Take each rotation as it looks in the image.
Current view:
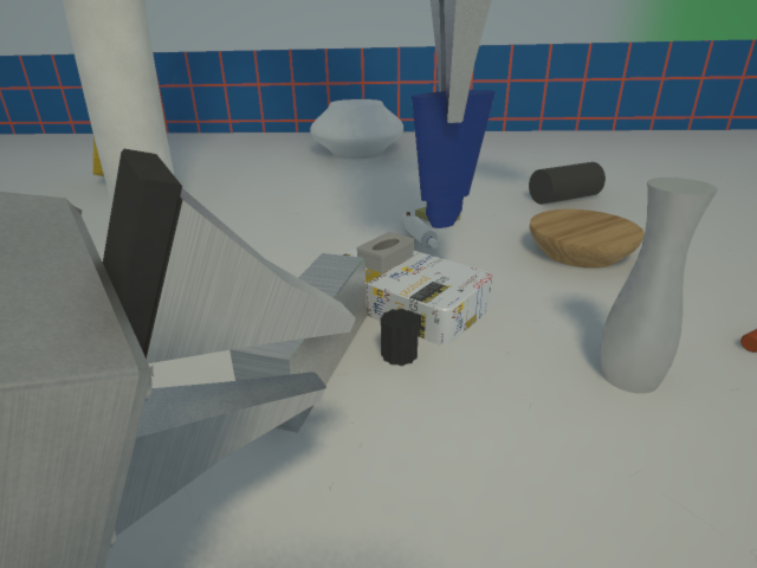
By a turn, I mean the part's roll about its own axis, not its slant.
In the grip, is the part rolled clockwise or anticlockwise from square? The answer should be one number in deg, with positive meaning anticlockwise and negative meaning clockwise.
17
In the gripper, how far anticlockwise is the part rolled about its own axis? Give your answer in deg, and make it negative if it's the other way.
17
